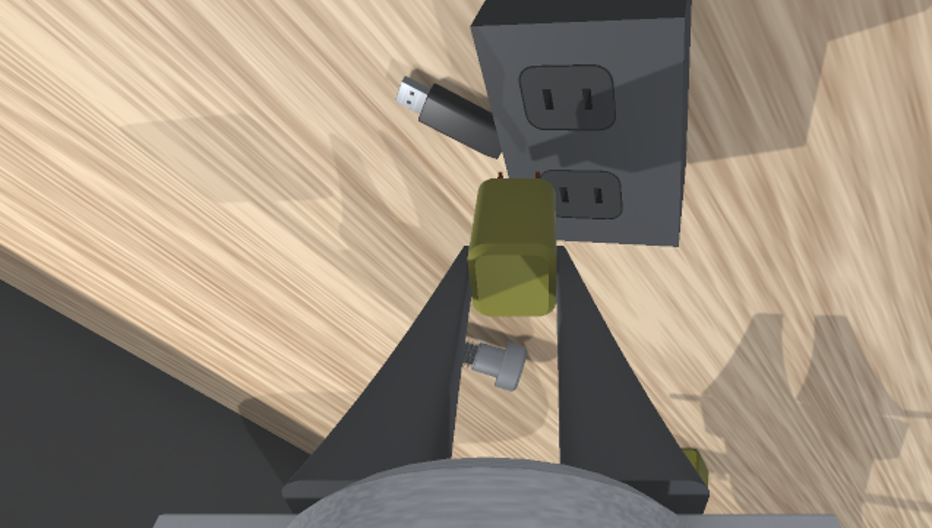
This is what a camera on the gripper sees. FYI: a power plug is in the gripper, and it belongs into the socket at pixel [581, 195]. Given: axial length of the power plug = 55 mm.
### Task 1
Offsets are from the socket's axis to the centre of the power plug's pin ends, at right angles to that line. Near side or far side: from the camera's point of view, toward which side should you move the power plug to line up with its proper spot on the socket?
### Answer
Far side

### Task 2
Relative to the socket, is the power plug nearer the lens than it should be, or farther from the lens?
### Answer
Nearer

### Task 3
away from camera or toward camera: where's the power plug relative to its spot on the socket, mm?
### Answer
toward camera, 7 mm

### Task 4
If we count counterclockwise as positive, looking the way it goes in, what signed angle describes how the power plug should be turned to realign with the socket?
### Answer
8°

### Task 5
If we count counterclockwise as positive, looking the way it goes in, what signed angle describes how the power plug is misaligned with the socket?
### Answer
-8°

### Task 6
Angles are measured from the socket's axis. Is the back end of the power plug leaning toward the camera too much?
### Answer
Yes

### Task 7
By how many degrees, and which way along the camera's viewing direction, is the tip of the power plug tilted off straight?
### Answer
12° away from the camera

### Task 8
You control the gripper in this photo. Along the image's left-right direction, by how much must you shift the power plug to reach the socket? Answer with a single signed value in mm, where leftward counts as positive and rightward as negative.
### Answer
-23 mm

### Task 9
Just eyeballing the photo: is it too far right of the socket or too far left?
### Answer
It's too far left.

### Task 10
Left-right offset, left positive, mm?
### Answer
23 mm

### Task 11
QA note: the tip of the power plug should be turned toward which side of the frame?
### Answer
Right

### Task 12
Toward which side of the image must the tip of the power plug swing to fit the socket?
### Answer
Right

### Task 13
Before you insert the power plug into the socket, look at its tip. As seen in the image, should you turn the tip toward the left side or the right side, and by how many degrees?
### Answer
The right side, 10 degrees
